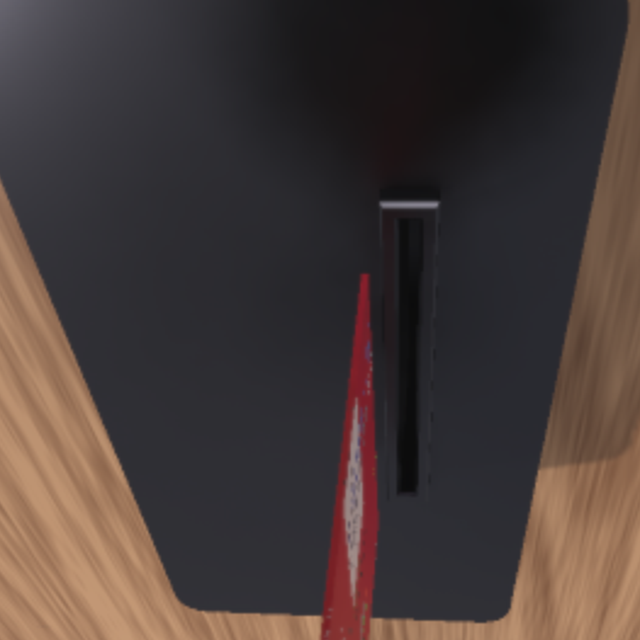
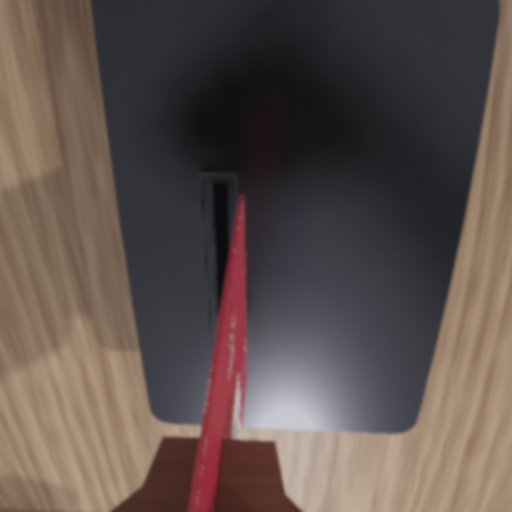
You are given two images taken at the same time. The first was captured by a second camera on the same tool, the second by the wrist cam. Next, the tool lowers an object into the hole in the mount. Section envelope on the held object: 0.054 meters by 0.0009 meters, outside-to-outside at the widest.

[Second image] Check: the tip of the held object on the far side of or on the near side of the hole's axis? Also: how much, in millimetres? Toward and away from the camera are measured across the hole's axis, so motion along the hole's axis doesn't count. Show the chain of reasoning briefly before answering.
The second image: tip at (243, 293), hole at (222, 284)
The first image: tip at (371, 419), hole at (407, 382)
Let g be the gap along the axis, d the offset away from the second image's camera, and s the offset to the right in the second image
s ≈ 5.4 mm
In the second image it looks 1.4 mm out along the axis: 0.58 g + 0.81 d - 0.02 s = 1.4
In the first image it looks 6.2 mm out along the axis: 0.67 g - 0.74 d - 0.07 s = 6.2
Solving: g = 6.6 mm, d = -2.9 mm
Answer: Near side, 2.9 mm
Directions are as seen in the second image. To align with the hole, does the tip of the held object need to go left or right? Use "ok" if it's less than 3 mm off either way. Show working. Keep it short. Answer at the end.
Tip at (243, 293), hole at (222, 284)
Gap along the axis ≈ 6.7 mm
Pushed straight in, it lands at (245, 278)
Its miss has a component of 21.7 px right
Scale that way ≈ 4.02 px/mm
Offset = 21.7 / 4.02 = 5.4 mm
Answer: Left
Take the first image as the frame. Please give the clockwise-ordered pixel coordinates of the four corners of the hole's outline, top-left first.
(398, 222), (419, 222), (414, 494), (399, 494)
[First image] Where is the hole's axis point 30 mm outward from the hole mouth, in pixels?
(398, 522)
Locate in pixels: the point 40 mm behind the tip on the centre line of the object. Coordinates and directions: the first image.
(352, 620)
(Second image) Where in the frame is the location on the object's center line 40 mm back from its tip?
(229, 414)
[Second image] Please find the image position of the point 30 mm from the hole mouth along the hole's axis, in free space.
(209, 363)
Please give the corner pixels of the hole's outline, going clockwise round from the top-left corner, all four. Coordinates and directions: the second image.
(211, 184), (225, 184), (232, 366), (221, 366)
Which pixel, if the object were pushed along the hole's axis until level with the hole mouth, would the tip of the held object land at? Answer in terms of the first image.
(374, 390)
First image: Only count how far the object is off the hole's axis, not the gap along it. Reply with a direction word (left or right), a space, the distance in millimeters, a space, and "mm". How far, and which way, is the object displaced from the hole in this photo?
left 5.6 mm
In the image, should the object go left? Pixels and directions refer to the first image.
No
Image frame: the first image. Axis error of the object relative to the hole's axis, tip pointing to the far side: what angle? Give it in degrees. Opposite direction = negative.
0
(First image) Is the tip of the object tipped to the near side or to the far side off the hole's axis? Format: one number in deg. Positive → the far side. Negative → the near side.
0
